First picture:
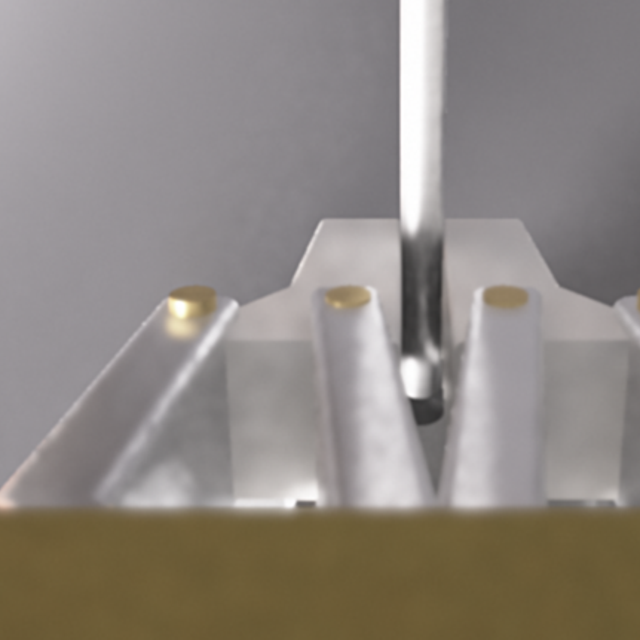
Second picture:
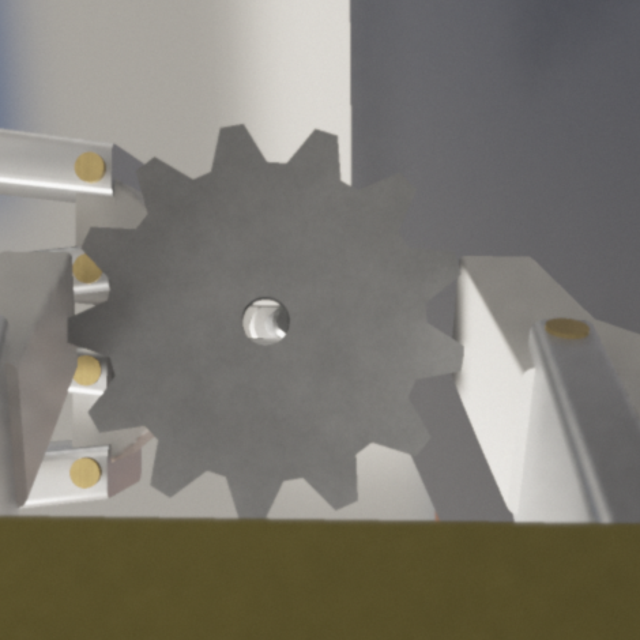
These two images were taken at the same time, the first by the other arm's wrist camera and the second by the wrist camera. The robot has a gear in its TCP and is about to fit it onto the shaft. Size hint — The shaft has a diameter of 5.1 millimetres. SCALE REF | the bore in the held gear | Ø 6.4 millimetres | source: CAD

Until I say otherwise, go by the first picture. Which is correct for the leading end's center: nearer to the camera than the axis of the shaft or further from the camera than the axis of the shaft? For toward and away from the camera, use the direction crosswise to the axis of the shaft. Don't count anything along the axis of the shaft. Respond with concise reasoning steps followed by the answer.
Leading end at (418, 411), shaft at (420, 389)
Gap along the axis ≈ 0.8 mm
Pushed straight on, it lands at (418, 406)
Its miss has a component of 16.3 px nearer to the camera
Scale that way ≈ 4.61 px/mm
Offset = 16.3 / 4.61 = 3.5 mm
Answer: nearer

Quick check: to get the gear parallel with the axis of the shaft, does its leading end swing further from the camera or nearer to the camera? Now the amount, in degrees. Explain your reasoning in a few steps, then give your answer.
Leading end at (418, 411)
10 mm back along its center line: (419, 474)
If it were straight, that would be at (418, 473)
The difference has a component of 0.9 px nearer to the camera
At about 4.94 px/mm, that's 0.9 / 4.94 = 0.2 mm
Its rear end leans asin(0.2 / 10) = 1° that way, so its leading end points further from the camera
Answer: 1° nearer

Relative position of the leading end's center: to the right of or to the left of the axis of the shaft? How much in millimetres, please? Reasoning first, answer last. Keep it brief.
Leading end at (418, 411), shaft at (420, 389)
Gap along the axis ≈ 0.8 mm
Pushed straight on, it lands at (418, 406)
Its miss has a component of 1.5 px to the left
Scale that way ≈ 7.86 px/mm
Offset = 1.5 / 7.86 = 0.2 mm
Answer: 0.2 mm left

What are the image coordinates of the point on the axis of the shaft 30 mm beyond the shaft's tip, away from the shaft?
(418, 564)

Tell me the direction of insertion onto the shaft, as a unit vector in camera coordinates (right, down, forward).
[0.00, -0.87, -0.49]

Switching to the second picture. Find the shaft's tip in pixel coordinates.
(290, 321)

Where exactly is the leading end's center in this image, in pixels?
(265, 322)

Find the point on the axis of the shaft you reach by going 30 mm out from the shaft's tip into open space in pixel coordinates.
(301, 318)

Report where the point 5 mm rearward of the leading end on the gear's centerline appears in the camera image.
(265, 321)

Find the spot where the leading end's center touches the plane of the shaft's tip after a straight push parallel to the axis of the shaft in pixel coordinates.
(265, 322)
